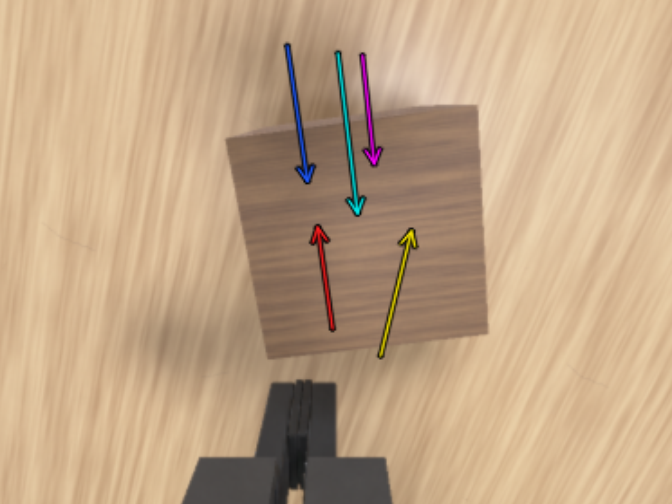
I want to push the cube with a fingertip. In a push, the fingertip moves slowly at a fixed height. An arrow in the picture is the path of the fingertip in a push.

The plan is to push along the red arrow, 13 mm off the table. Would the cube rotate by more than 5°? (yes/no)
yes
